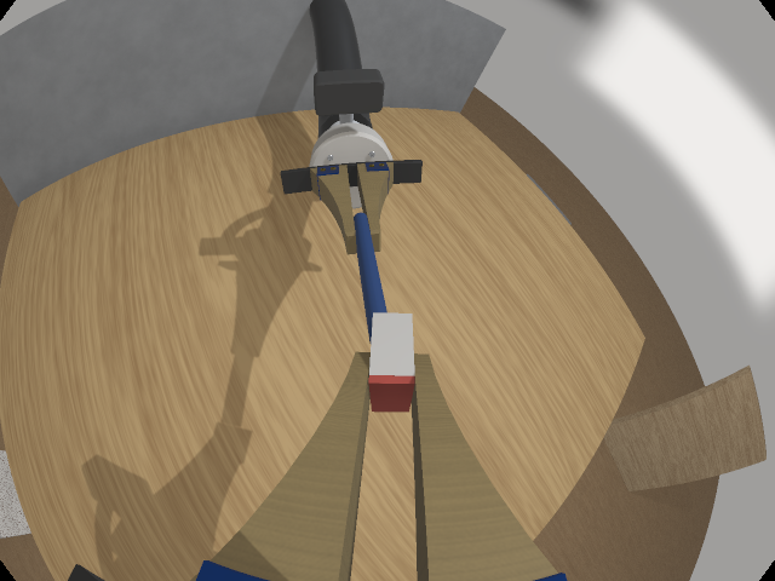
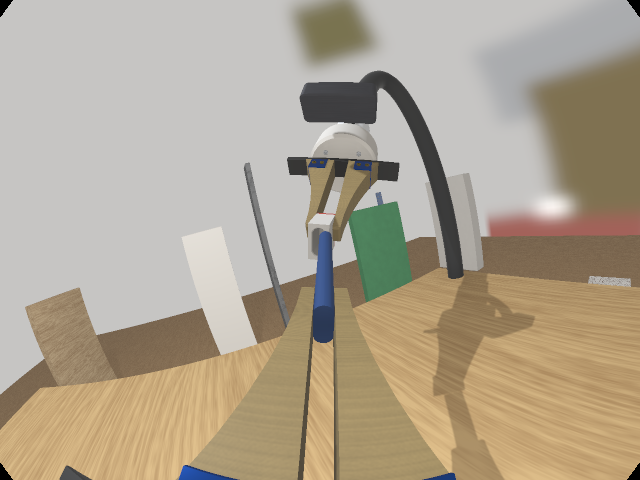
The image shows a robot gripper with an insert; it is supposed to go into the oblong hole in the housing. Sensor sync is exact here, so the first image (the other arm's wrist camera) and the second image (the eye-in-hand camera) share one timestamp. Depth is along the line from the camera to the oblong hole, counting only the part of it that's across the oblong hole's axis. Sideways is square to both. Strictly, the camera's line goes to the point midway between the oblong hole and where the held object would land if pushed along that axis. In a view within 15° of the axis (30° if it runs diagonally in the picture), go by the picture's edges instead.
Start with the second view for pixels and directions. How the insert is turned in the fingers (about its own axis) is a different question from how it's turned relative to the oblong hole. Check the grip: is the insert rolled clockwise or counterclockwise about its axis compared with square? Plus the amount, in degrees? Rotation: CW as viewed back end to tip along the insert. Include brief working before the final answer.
Across its tip, its midline runs from (319, 245) to (331, 245)
Square in the fingers, that would run from (319, 245) to (331, 245)
So it's rolled about 0°
Answer: 0°
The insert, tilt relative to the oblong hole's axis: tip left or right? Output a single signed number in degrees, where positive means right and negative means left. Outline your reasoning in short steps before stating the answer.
Tip at (325, 245)
50 mm back along its center line: (324, 285)
If it were straight, that would be at (306, 283)
The difference has a component of 17.1 px right
At about 2.05 px/mm, that's 17.1 / 2.05 = 8.3 mm
Its back end leans asin(8.3 / 50) = 10° that way, so its tip points left
Answer: -10
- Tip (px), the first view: (379, 332)
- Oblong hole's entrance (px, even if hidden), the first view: (391, 333)
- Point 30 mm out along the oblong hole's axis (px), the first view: (392, 281)
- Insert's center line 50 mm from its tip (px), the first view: (365, 256)
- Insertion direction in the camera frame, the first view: [-0.02, 0.72, -0.69]
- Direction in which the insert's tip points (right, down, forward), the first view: [0.16, 0.70, -0.69]
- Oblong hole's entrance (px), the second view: (318, 242)
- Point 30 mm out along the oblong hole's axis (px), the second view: (307, 261)
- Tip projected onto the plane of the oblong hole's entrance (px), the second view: (325, 244)
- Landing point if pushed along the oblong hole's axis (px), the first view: (379, 334)
